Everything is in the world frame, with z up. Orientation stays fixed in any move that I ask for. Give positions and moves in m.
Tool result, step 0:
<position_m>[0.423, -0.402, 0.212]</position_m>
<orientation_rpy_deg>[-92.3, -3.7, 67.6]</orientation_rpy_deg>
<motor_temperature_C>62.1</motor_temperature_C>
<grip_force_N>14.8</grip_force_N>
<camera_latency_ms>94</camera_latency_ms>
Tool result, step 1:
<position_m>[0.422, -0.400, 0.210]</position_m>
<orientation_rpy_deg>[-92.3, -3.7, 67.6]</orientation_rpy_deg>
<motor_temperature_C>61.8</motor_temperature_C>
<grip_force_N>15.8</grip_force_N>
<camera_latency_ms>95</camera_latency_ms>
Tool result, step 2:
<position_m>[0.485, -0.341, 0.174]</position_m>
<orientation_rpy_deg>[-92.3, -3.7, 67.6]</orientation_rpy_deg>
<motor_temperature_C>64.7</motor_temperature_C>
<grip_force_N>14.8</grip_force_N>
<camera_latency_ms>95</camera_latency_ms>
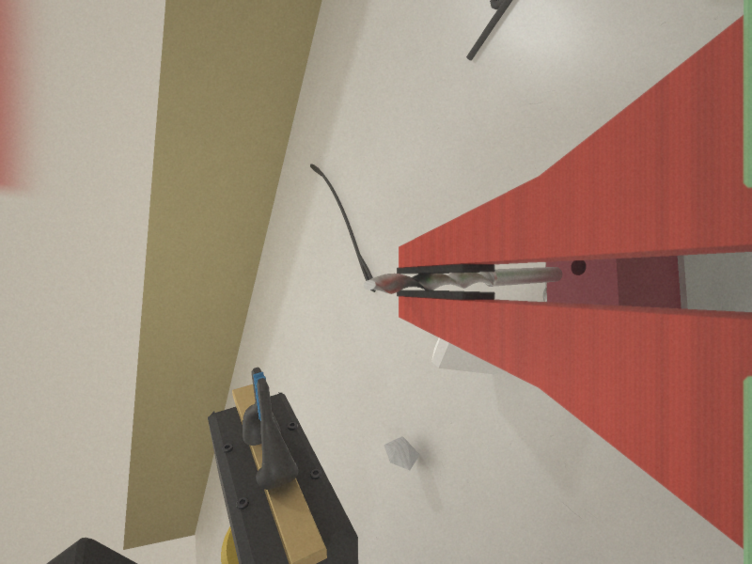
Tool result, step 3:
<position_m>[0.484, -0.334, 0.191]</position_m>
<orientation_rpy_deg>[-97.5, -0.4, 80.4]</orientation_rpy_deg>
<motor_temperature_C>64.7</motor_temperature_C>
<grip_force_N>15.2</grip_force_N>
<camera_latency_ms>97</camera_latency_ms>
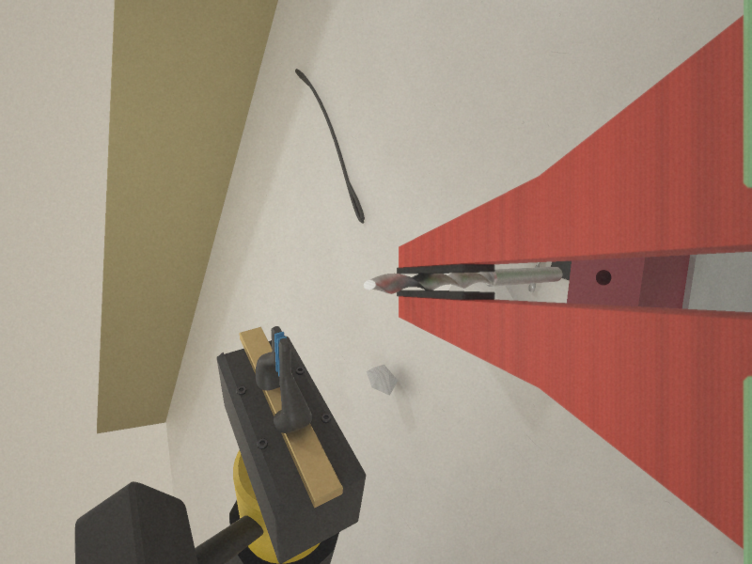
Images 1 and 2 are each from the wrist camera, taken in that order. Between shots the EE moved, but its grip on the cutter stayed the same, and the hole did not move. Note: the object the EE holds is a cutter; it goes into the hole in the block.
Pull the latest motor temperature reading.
64.7 C

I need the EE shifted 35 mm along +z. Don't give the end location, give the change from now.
[0.000, 0.000, 0.035]

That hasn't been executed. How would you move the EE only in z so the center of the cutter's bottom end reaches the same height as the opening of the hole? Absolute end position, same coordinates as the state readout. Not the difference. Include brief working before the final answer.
Now at [0.484, -0.334, 0.191]
Move by [0.000, 0.000, -0.025]
x: 0.484 + 0.000 = 0.484
y: -0.334 + 0.000 = -0.334
z: 0.191 - 0.025 = 0.166
Answer: [0.484, -0.334, 0.166]

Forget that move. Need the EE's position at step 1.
[0.422, -0.400, 0.210]
